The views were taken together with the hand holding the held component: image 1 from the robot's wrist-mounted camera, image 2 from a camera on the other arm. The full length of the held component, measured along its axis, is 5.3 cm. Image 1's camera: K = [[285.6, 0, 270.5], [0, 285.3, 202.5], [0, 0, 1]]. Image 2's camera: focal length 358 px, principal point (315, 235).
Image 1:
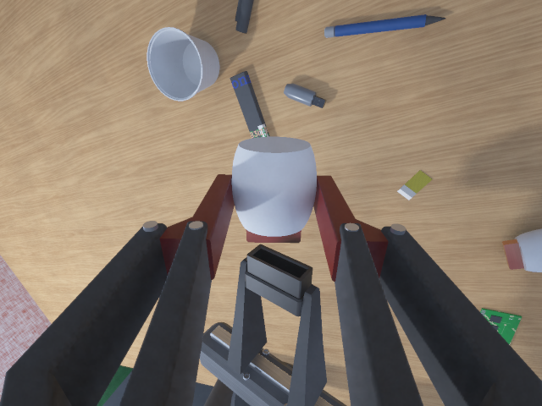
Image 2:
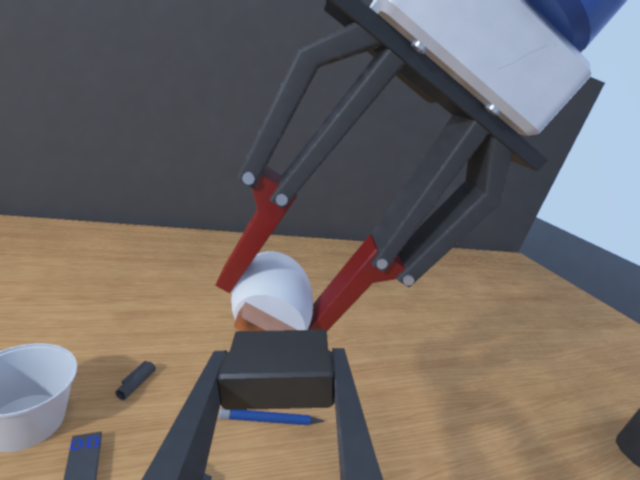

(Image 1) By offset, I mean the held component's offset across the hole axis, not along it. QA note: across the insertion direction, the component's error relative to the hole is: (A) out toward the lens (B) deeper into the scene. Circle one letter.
B
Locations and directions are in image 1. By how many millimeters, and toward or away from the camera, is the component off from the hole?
7.4 mm away from the camera.
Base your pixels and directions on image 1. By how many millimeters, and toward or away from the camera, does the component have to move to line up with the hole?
7.4 mm toward the camera.
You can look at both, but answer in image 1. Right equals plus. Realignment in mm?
3.0 mm
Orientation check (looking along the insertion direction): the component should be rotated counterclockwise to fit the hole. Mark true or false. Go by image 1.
False
